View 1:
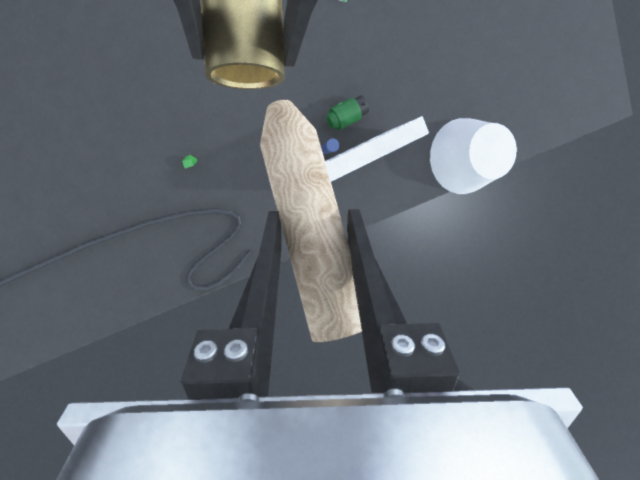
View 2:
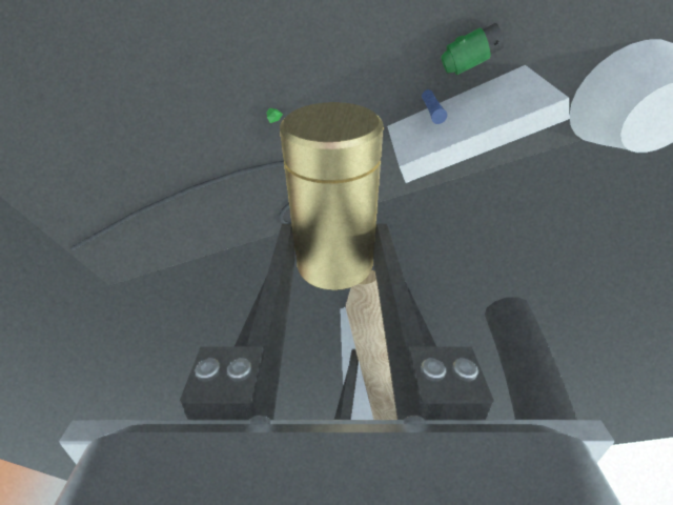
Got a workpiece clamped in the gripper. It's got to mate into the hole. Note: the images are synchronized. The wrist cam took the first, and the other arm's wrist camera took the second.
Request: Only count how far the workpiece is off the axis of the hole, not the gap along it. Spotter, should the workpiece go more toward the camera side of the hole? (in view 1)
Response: Yes

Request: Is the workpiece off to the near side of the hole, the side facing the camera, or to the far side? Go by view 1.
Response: far

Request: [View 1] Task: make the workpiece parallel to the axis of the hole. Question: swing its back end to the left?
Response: yes

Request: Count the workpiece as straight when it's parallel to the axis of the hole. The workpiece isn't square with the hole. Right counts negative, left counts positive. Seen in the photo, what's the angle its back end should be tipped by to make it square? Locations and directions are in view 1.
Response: 12°

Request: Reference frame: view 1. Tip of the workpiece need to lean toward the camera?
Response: Yes

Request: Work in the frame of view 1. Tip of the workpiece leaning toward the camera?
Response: No
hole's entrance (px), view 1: [245, 77]
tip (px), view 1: [279, 107]
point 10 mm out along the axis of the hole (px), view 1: [246, 98]
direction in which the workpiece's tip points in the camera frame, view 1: [-0.26, -0.96, 0.10]
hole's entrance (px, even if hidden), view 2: [334, 260]
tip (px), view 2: [366, 277]
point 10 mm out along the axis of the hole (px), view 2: [335, 274]
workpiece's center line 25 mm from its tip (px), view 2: [373, 313]
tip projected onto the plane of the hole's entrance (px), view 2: [367, 258]
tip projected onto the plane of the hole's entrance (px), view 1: [278, 79]
